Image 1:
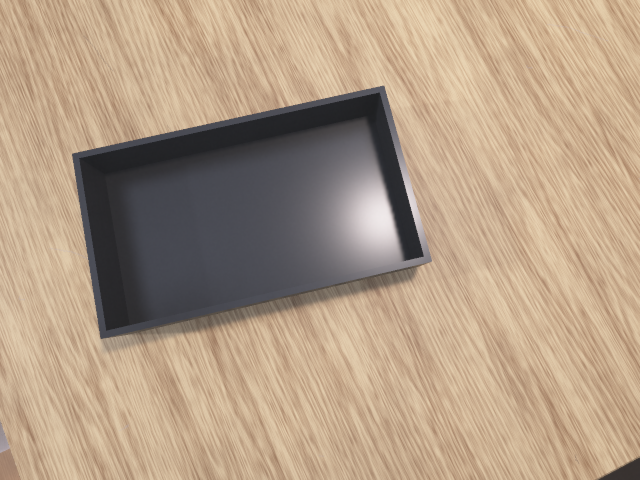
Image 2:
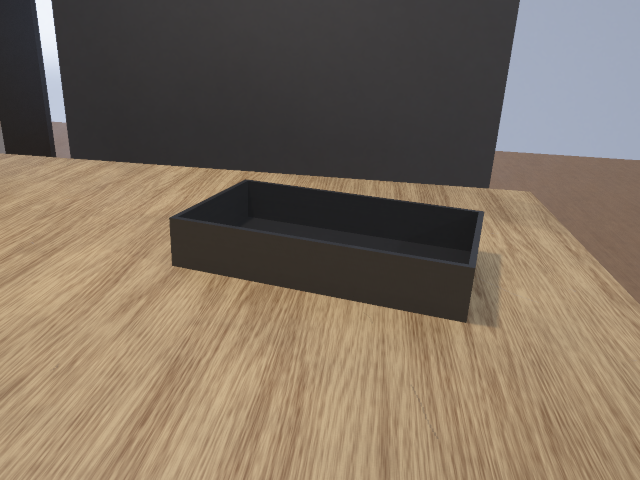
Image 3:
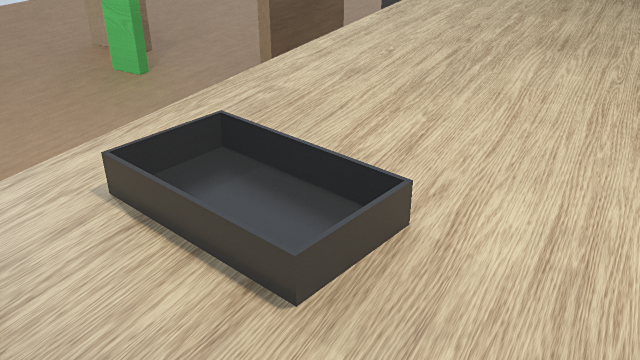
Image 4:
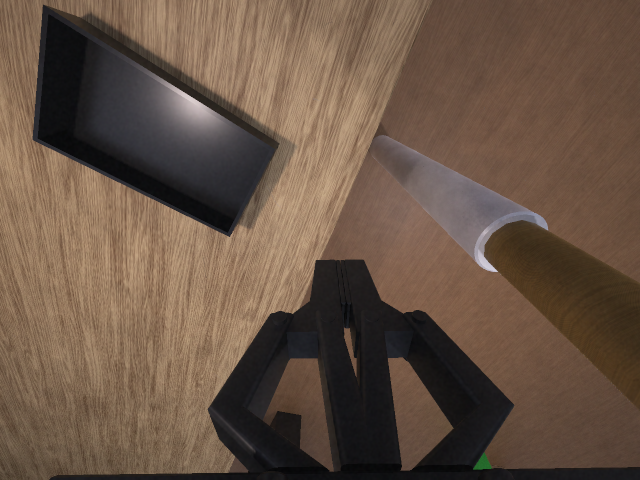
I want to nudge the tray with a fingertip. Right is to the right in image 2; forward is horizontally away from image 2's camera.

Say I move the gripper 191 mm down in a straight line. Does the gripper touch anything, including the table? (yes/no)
no
